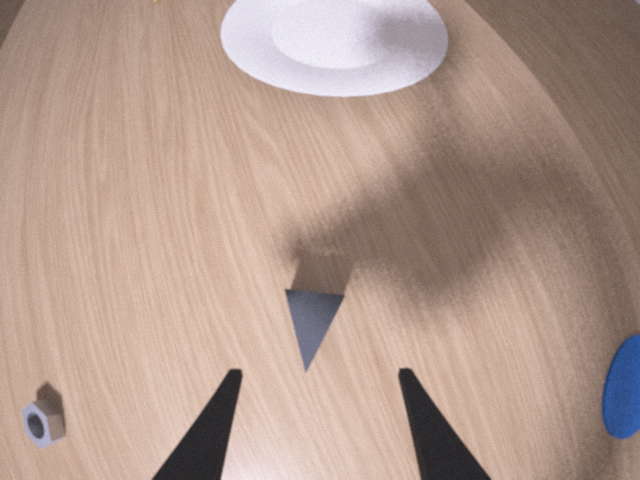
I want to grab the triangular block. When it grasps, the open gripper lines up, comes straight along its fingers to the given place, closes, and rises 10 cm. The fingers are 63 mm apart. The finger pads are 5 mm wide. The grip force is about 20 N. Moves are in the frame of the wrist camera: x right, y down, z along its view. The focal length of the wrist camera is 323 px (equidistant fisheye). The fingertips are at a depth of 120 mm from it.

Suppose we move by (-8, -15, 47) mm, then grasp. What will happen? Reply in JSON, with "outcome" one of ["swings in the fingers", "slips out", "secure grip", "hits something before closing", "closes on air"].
{"outcome": "secure grip"}

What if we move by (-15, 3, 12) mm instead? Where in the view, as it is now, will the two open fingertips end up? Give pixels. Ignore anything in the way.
(216, 365) and (358, 368)

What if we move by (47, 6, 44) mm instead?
(348, 351) and (458, 344)

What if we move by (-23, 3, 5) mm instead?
(194, 370) and (340, 376)

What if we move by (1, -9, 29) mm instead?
(257, 332) and (388, 331)

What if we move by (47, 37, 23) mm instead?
(351, 422) and (468, 409)

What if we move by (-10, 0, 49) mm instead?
(245, 336) and (360, 337)

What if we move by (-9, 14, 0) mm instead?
(223, 399) and (374, 401)

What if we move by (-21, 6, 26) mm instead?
(214, 360) and (342, 363)
